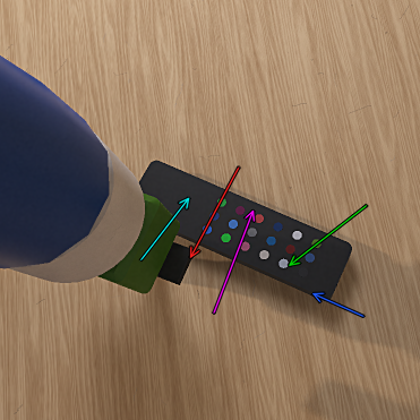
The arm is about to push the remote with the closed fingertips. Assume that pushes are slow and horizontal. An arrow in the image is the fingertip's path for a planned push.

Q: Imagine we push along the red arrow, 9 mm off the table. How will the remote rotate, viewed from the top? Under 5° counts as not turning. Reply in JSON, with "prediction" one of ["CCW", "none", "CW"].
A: {"prediction": "CCW"}
